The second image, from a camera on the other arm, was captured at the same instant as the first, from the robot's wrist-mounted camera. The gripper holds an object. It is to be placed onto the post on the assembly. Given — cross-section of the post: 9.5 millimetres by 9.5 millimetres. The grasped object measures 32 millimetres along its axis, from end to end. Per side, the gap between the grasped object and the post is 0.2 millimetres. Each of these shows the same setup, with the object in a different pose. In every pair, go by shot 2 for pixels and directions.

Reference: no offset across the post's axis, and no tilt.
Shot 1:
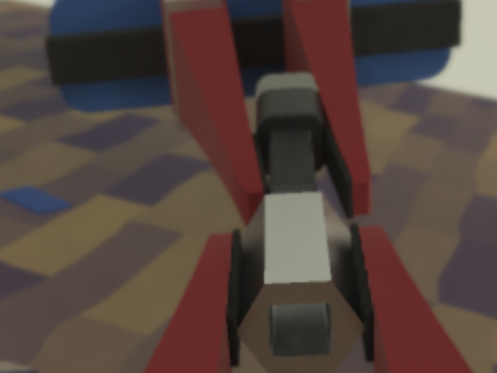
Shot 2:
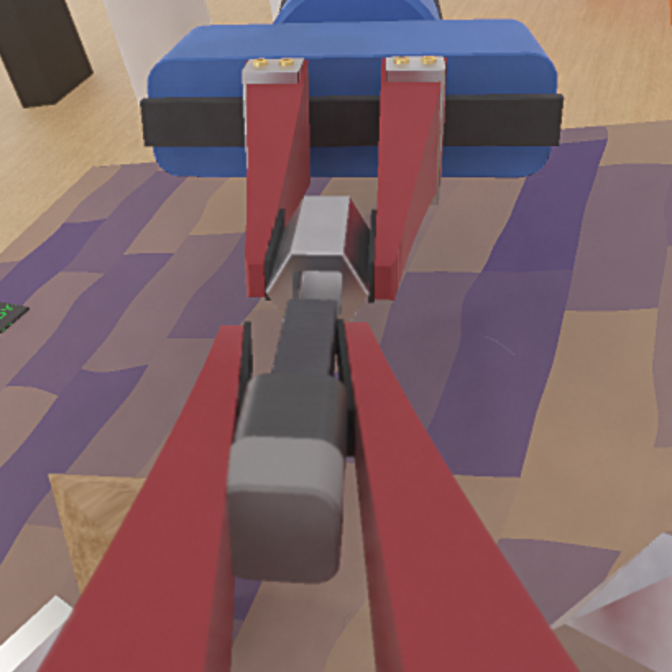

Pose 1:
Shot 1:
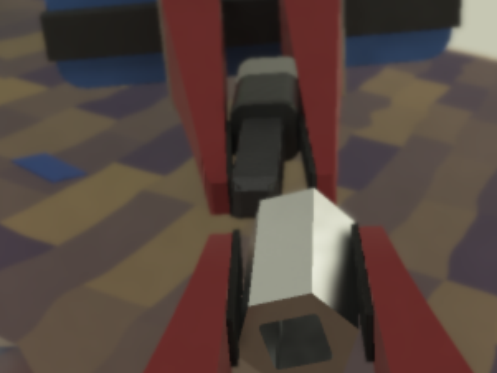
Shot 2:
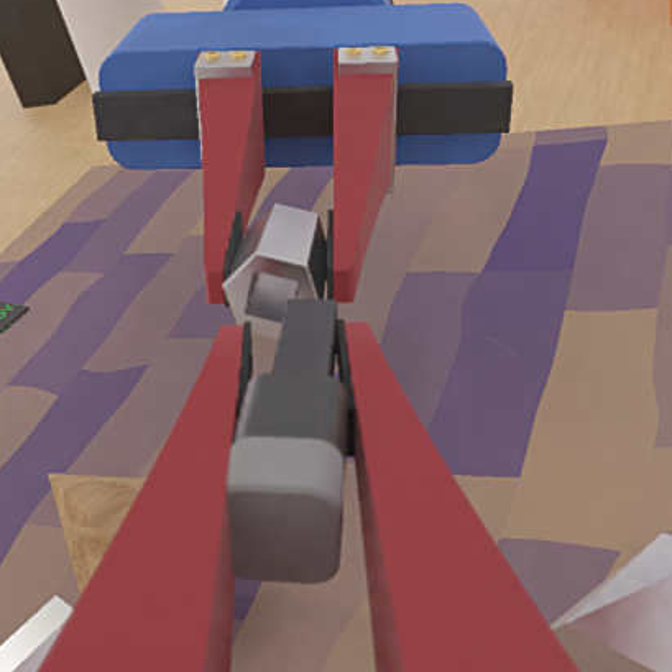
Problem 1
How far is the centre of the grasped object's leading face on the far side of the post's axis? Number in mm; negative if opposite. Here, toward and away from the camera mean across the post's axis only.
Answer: +3.1
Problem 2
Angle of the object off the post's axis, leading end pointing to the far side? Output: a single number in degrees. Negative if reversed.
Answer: -3
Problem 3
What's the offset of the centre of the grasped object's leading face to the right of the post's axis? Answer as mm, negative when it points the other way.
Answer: -8.7
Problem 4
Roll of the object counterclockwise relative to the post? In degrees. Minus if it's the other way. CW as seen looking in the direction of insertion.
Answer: +14
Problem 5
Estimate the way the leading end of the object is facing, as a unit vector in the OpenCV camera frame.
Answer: [-0.14, 0.39, -0.91]
